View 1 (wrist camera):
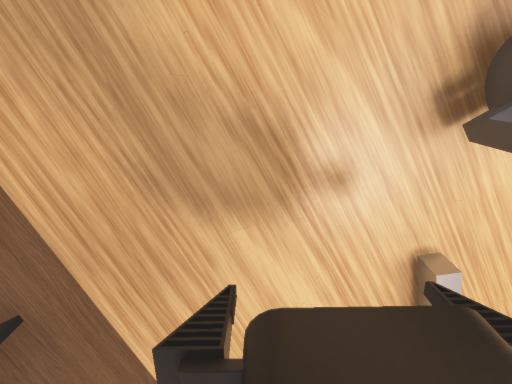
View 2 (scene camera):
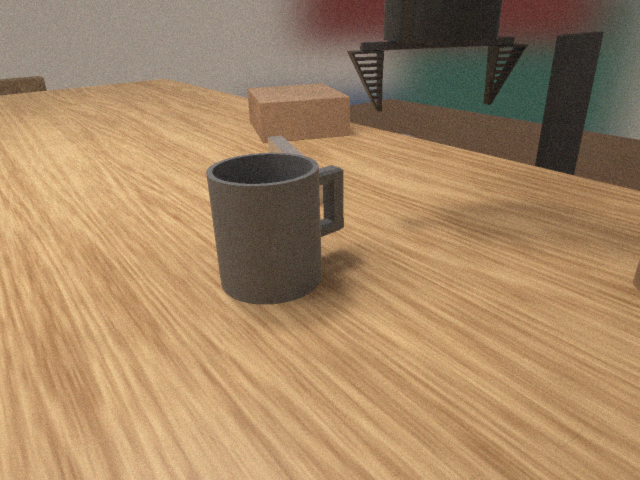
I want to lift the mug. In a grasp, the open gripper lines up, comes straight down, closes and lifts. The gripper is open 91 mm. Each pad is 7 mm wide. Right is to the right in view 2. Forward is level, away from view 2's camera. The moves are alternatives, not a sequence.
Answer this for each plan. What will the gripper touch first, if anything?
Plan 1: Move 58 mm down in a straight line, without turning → Nothing
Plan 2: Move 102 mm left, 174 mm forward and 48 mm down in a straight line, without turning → Nothing
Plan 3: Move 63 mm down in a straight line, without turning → Nothing
